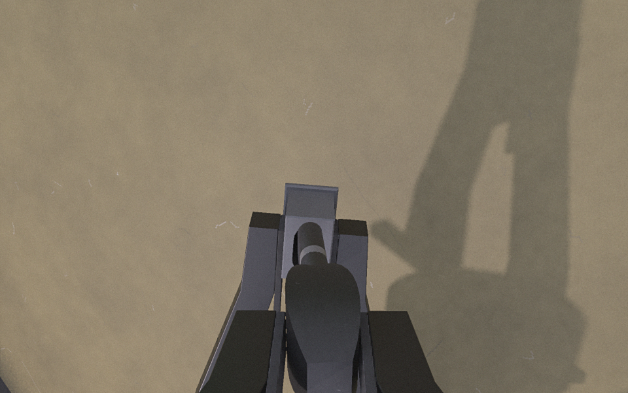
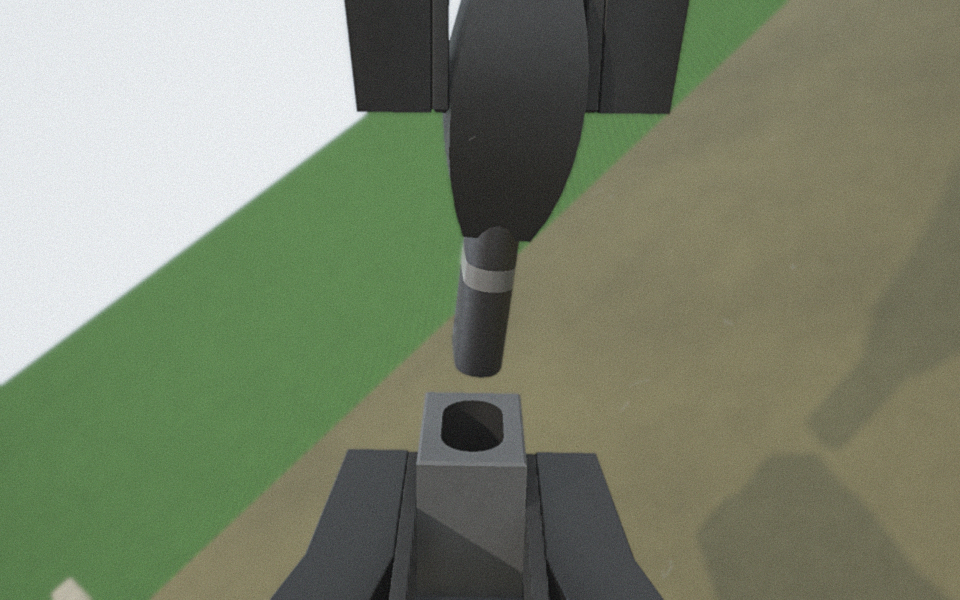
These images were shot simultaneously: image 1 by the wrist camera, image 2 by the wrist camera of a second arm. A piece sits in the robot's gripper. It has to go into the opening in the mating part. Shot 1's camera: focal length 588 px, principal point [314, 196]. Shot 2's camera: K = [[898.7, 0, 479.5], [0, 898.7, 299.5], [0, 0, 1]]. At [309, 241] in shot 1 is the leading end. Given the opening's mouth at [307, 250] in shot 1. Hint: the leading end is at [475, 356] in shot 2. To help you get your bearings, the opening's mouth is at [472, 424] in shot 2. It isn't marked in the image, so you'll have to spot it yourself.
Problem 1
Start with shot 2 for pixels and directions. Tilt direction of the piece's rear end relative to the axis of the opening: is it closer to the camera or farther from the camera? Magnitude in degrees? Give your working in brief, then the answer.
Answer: If it were straight, the piece would be seen about 66° from end-on
It's seen about 62° from end-on
Its rear end leans 66 - 62 = 4° closer to the camera, so its leading end points farther from the camera
So: Closer, 4°
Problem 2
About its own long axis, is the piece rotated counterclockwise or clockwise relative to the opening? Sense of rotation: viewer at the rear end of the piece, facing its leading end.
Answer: Counterclockwise
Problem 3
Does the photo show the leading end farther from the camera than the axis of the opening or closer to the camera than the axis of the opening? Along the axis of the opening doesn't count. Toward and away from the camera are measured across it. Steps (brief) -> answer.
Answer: Shot 2: leading end at [475, 356], opening at [472, 424]
Shot 1: leading end at [309, 241], opening at [307, 250]
Let g be the gap along the axis, d the offset away from shot 2's camera, and s the offset to the right in shot 2
s ≈ 0.3 mm
In shot 2 it looks 9.9 mm out along the axis: 0.88 g + 0.47 d = 9.9
In shot 1 it looks -2.4 mm out along the axis: 0.45 g - 0.89 d + 0.03 s = -2.4
Solving: g = 7.7 mm, d = 6.6 mm
So: Farther
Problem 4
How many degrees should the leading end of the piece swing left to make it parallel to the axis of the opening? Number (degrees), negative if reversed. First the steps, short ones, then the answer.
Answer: Leading end at [475, 356]
30 mm back along its center line: [501, 155]
If it were straight, that would be at [479, 150]
The difference has a component of 22.0 px right
At about 7.55 px/mm, that's 22.0 / 7.55 = 2.9 mm
Its rear end leans asin(2.9 / 30) = 6° that way, so its leading end points left
So: -6
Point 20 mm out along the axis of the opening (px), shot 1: [305, 284]
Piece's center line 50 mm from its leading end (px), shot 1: [326, 365]
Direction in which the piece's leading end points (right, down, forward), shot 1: [-0.08, -0.44, 0.90]
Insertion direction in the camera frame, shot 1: [0.01, -0.37, 0.93]
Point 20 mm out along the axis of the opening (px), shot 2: [474, 291]
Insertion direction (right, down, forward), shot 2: [-0.02, 0.94, 0.35]
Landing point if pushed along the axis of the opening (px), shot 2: [474, 403]
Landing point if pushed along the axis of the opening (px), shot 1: [310, 230]
